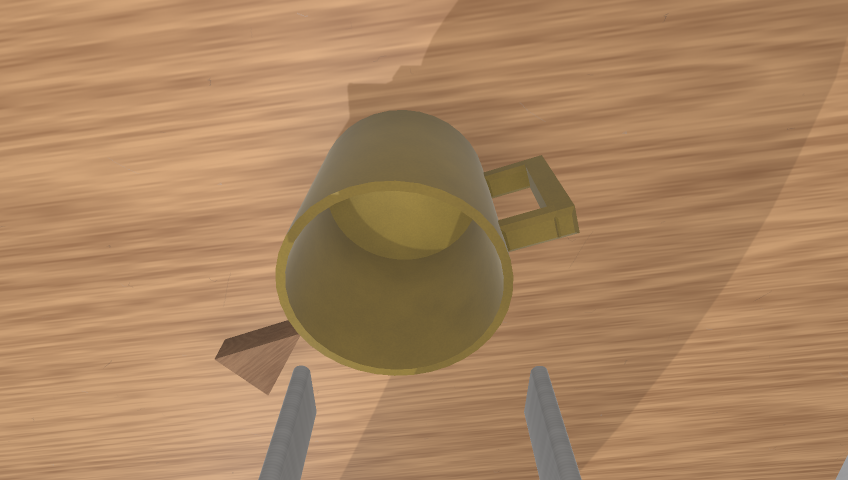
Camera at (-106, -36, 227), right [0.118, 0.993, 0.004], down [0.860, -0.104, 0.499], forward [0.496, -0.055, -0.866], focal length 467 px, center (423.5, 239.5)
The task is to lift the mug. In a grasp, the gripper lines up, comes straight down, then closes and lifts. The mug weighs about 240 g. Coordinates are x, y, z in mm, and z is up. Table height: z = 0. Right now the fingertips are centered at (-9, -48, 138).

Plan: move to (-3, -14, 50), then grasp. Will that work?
Yes

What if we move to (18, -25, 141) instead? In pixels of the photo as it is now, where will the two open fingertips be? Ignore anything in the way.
(411, 455) and (609, 455)

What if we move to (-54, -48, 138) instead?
(266, 247) and (524, 248)

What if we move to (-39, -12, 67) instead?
(430, 171) and (586, 171)

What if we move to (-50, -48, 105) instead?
(303, 198) and (502, 198)
